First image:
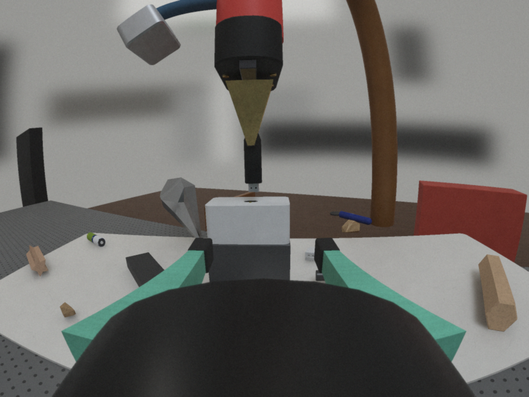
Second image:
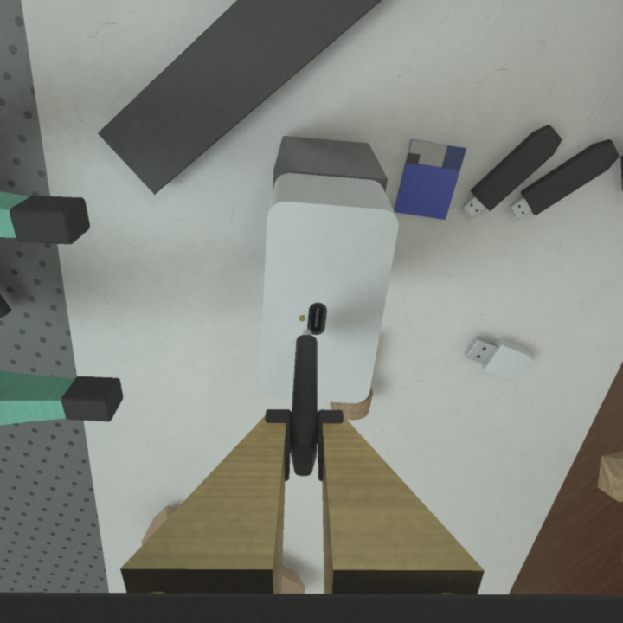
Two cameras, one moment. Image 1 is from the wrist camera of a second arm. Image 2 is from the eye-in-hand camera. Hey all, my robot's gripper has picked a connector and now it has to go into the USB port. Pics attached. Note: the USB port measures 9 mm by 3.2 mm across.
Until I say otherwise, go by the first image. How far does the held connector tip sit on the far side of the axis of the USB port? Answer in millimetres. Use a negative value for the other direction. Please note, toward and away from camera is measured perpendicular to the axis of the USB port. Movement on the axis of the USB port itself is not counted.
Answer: -3.0
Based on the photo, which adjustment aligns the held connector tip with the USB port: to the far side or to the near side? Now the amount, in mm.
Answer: Far side, 3.0 mm
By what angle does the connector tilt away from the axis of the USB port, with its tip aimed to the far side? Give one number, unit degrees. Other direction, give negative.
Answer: 0.5
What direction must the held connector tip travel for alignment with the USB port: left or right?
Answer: Left
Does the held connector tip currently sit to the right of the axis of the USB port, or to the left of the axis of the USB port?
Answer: Right
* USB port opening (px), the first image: (250, 201)
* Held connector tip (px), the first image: (253, 191)
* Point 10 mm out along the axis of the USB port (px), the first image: (250, 189)
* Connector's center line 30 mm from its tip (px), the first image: (252, 153)
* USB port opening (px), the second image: (317, 319)
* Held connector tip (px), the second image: (306, 340)
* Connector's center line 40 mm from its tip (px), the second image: (304, 438)
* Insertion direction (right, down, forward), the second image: [0.00, -0.49, 0.87]
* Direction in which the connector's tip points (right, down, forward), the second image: [0.01, -0.49, 0.87]
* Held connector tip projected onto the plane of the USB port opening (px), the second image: (307, 326)
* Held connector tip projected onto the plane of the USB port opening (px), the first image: (254, 202)
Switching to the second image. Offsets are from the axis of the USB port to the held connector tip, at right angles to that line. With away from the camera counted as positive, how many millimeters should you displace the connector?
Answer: -2.6 mm
